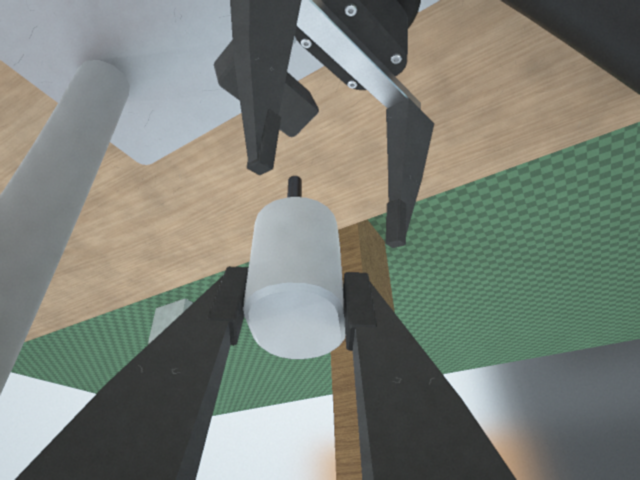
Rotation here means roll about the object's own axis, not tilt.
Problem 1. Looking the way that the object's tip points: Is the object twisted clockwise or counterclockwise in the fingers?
Counterclockwise
